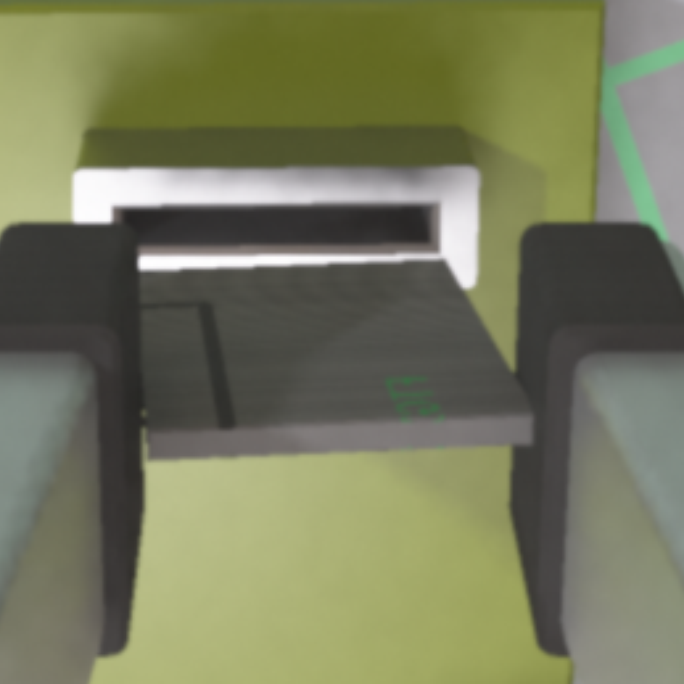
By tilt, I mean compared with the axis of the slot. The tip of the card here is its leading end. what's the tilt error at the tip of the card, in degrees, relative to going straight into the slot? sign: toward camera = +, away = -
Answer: -5°
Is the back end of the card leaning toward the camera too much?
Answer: Yes
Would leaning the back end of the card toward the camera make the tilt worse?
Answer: Yes
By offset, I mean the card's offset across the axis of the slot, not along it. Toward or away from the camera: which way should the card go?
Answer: Toward the camera
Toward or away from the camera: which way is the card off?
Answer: Away from the camera
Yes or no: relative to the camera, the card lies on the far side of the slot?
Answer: Yes
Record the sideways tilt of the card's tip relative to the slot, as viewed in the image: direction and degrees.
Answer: Left, 5°
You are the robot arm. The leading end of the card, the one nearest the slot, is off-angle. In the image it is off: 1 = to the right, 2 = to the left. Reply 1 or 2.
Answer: 2
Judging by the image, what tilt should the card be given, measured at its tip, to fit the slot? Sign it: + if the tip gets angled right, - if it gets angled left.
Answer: 5°
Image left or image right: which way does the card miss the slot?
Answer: Image right
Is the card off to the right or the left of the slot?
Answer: It's off to the right.
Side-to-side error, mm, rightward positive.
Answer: 1 mm
